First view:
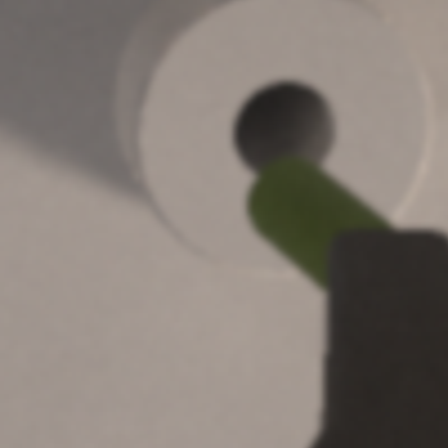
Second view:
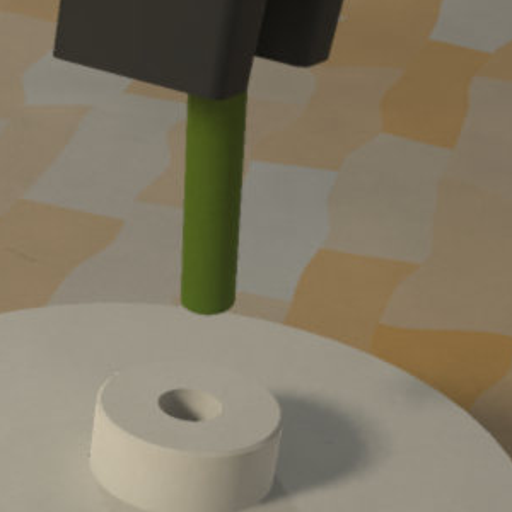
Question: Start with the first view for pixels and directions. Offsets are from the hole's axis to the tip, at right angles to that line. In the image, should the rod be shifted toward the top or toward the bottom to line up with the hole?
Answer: Toward the top
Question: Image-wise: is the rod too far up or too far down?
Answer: Too far down
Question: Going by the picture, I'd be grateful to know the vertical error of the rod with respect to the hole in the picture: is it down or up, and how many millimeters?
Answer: Down, 0.6 mm
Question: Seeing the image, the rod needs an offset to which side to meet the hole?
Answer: The right
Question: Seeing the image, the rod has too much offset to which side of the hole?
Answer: The left
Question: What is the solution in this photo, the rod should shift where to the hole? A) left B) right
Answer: B
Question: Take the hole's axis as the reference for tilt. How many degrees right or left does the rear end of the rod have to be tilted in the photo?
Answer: 11° left.
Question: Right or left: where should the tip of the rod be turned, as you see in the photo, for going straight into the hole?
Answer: right
